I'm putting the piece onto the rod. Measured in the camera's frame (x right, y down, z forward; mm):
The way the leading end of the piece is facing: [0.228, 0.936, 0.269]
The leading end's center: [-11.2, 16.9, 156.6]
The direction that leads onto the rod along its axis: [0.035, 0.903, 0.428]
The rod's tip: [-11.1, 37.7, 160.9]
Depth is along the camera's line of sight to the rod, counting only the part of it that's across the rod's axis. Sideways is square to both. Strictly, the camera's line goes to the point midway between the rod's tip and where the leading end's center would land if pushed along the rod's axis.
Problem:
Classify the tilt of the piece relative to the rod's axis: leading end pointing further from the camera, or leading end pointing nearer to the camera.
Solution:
Nearer

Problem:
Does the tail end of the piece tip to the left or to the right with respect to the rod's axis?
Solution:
Left

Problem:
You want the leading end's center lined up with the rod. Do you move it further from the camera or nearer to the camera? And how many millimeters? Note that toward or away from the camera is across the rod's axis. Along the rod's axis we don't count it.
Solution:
Nearer, 5.0 mm

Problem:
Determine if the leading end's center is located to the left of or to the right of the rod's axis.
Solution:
Right
